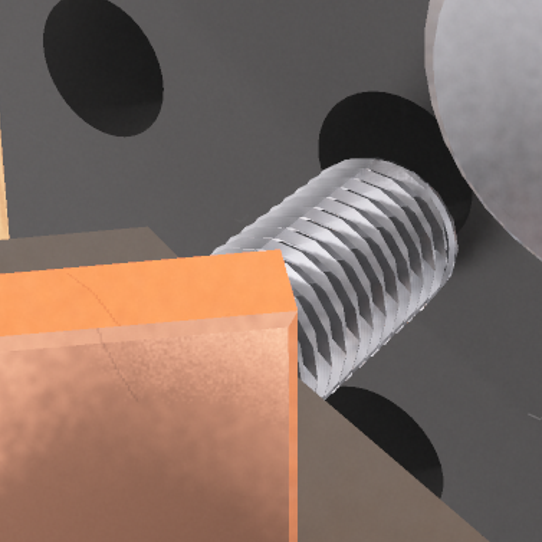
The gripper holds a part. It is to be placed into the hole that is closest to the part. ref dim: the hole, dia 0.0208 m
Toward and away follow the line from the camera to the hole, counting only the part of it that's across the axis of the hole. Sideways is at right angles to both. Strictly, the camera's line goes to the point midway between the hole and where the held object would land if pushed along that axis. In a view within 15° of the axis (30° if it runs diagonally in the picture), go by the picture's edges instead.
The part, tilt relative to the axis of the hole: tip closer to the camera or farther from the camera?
Farther
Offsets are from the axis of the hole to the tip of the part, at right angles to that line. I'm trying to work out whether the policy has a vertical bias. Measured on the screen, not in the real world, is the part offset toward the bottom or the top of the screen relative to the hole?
Bottom
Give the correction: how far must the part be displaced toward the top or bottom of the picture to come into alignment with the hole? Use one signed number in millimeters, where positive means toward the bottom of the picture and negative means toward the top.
-4.6 mm
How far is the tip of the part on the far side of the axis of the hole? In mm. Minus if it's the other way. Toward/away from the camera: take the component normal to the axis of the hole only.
4.6
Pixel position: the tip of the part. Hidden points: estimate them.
[381, 232]
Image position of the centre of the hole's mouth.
[392, 171]
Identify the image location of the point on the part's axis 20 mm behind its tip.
[303, 296]
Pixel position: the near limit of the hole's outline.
[445, 127]
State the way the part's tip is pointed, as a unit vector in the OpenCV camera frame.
[0.60, -0.36, 0.71]
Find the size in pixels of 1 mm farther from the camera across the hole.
6.3
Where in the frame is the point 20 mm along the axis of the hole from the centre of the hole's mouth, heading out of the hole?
[295, 250]
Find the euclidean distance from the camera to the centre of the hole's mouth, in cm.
20.9 cm
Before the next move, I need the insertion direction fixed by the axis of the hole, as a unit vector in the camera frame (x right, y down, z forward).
[0.68, -0.46, 0.57]
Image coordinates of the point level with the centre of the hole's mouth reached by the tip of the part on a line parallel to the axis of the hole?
[396, 219]
